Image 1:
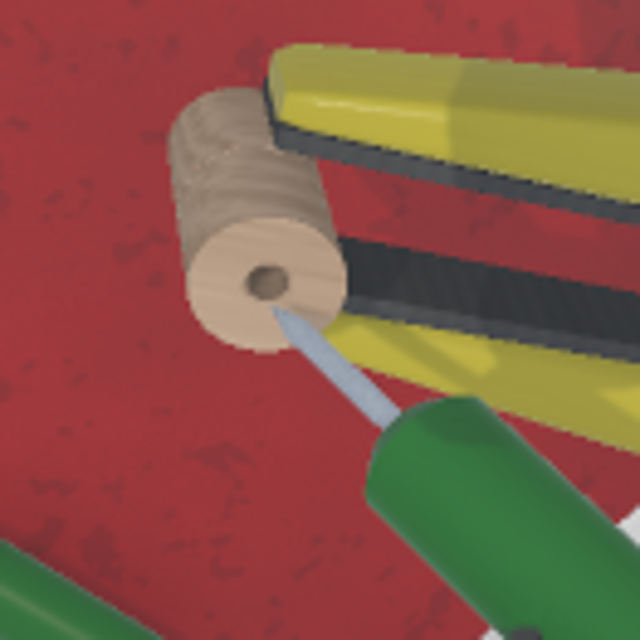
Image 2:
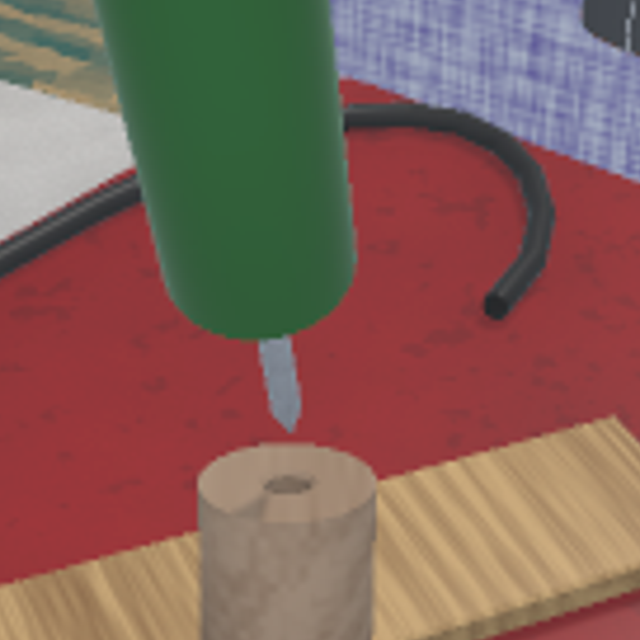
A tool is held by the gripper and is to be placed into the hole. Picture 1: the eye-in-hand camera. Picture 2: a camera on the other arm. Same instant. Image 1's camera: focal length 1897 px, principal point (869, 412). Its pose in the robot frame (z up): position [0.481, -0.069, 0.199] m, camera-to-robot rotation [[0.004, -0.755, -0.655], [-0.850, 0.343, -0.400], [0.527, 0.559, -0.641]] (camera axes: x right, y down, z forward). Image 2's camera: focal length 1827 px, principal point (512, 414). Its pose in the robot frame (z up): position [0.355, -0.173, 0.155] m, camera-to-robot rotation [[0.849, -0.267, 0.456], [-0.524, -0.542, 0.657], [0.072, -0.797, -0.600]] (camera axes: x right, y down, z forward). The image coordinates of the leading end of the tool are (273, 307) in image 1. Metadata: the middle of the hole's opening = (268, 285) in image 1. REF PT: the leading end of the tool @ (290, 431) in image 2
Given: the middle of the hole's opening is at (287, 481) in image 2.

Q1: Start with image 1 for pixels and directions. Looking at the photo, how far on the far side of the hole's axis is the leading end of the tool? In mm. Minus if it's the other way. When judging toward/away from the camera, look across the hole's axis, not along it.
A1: -0.2

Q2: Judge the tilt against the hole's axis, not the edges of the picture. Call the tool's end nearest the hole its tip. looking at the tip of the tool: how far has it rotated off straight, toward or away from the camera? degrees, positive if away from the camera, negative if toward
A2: -20°
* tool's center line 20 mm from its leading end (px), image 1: (449, 475)
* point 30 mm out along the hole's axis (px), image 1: (317, 516)
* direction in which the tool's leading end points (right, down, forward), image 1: [-0.72, -0.61, 0.34]
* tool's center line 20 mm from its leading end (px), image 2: (255, 235)
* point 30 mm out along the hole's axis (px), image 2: (289, 14)
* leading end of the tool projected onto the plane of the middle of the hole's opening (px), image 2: (290, 481)
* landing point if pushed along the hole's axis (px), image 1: (268, 283)
